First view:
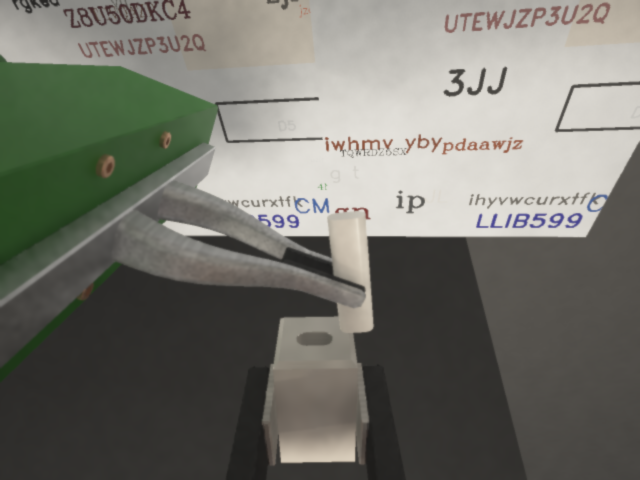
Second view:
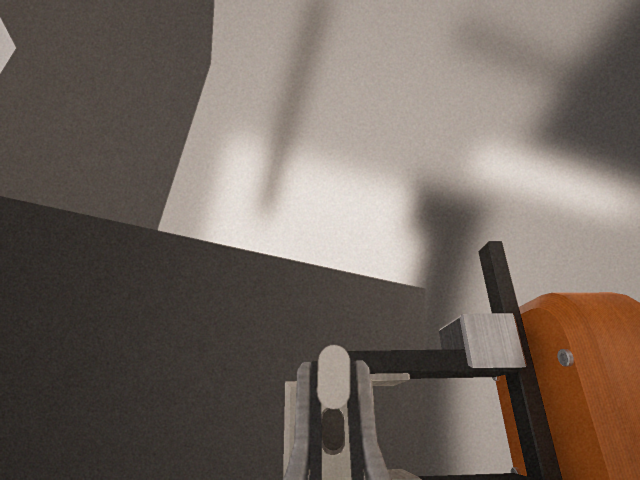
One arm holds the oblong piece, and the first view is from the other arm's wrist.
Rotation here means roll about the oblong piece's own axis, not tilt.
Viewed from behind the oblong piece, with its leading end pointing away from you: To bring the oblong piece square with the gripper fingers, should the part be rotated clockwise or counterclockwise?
counterclockwise

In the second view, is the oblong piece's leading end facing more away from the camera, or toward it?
away
